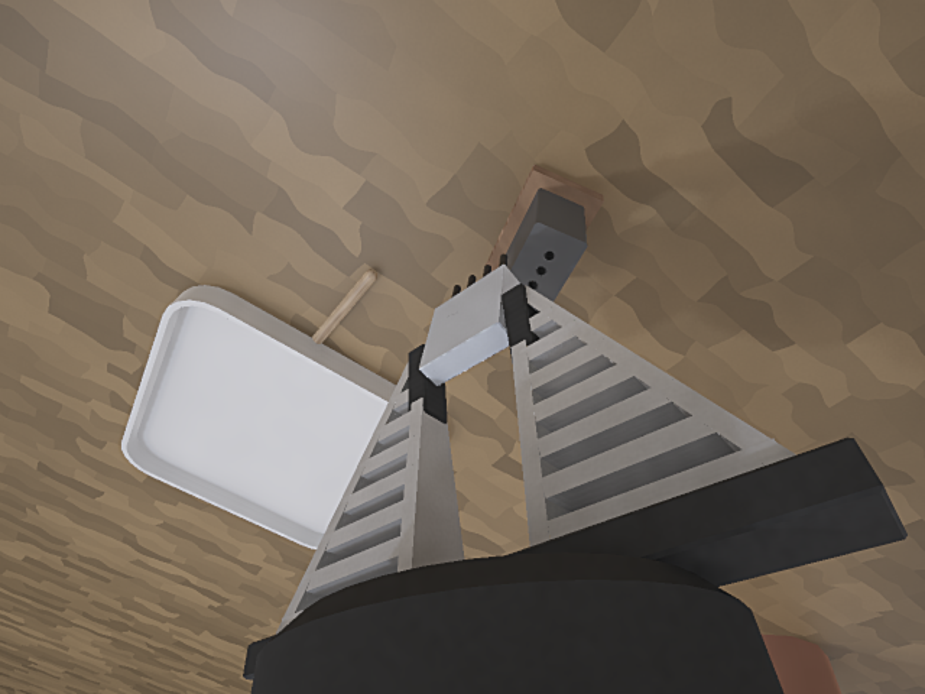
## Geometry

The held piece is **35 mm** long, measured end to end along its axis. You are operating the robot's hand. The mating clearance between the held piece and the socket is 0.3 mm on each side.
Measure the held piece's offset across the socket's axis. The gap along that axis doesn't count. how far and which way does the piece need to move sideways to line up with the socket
15.1 mm right
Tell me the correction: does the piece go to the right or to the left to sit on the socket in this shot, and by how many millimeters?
To the right, 15.1 millimeters
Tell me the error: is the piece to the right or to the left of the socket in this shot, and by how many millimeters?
To the left, 15.1 millimeters
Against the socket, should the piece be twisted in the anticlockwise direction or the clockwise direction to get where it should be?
anticlockwise
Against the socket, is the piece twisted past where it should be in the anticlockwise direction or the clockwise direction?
clockwise
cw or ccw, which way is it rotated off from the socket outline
cw
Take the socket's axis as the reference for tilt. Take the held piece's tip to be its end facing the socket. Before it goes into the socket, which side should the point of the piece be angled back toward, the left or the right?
It should be angled back toward the right.
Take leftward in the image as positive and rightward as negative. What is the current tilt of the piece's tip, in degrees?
2°
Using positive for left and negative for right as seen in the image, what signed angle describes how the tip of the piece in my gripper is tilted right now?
2°
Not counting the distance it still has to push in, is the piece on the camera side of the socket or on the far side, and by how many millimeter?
On the camera side, 4.8 mm.
